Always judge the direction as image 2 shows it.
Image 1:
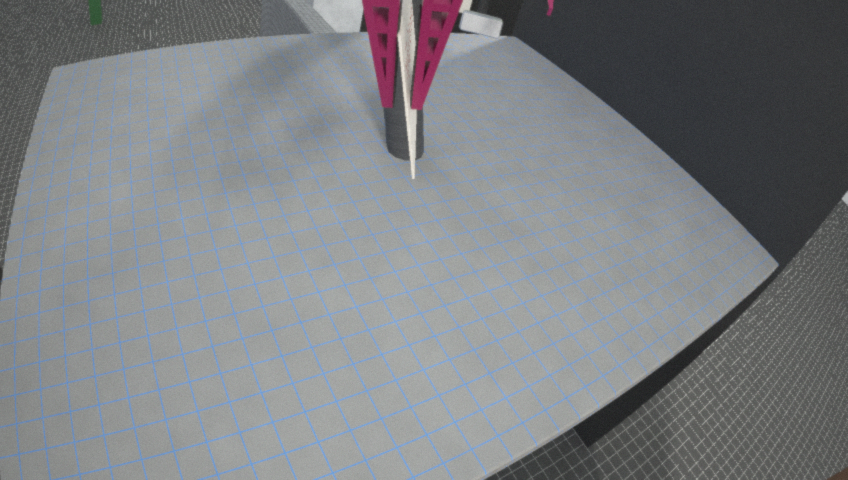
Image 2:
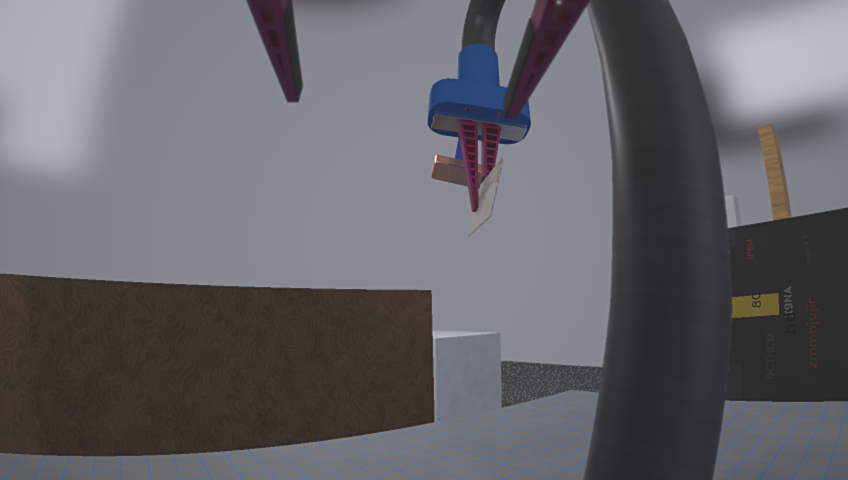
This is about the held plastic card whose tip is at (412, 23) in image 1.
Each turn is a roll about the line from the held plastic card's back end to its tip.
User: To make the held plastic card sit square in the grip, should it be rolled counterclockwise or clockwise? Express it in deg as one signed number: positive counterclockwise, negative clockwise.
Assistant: 9
